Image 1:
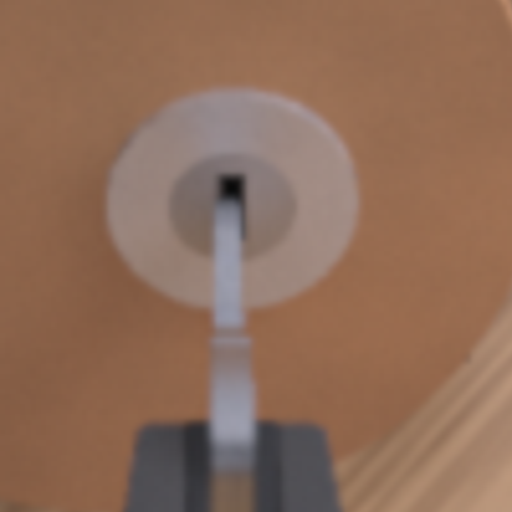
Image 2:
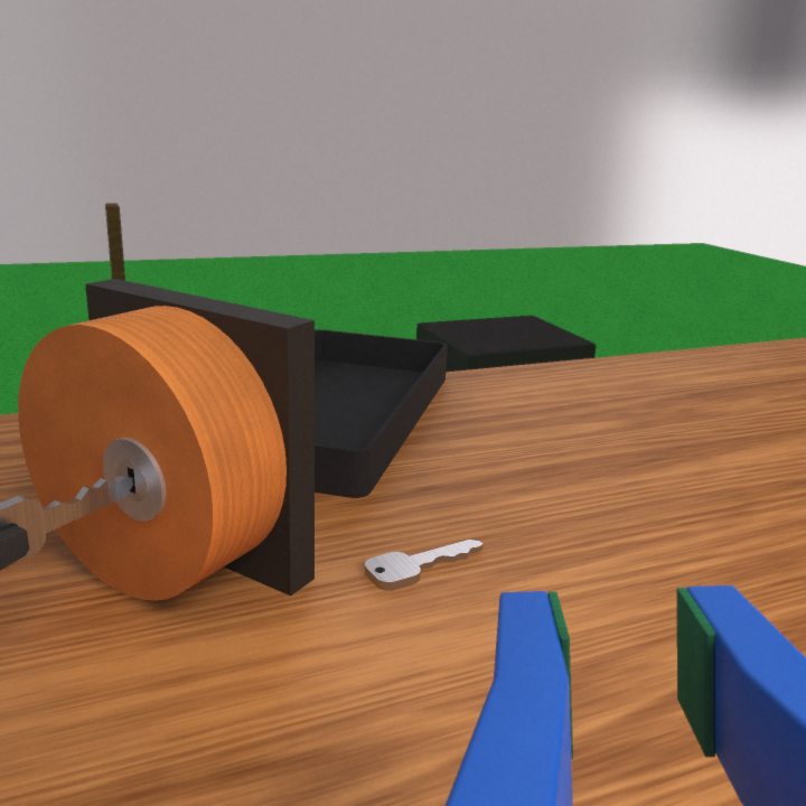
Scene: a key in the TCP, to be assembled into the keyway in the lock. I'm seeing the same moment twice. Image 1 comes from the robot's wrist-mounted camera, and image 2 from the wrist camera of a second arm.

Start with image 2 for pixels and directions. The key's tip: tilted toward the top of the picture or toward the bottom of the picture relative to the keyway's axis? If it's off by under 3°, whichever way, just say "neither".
neither
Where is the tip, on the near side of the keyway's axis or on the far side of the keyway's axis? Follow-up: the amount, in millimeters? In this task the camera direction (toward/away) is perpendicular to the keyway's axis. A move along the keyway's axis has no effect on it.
1 mm to the far side
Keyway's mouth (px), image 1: (232, 208)
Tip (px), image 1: (226, 209)
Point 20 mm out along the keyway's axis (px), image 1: (235, 316)
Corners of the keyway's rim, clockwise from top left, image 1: (218, 174), (246, 174), (245, 241), (218, 241)
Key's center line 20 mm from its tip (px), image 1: (228, 318)
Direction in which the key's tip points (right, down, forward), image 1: [0.00, -0.66, 0.75]
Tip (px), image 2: (129, 480)
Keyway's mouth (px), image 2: (131, 480)
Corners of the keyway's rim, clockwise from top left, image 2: (127, 466), (133, 469), (135, 494), (129, 491)
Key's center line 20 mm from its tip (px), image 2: (75, 504)
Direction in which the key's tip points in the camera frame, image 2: [0.53, -0.27, 0.80]
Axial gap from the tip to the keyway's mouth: 0 mm
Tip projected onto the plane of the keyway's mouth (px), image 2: (130, 480)
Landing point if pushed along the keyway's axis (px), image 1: (226, 208)
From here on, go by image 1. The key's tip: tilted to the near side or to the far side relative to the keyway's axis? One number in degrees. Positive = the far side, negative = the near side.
0
